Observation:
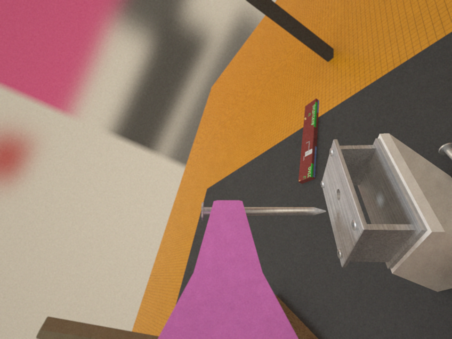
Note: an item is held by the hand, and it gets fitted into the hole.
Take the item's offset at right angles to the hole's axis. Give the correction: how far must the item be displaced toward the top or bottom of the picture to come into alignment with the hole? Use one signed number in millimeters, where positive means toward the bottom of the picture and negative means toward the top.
-9 mm
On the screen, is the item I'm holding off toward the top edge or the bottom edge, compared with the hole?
bottom
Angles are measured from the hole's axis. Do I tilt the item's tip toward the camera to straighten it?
Yes.
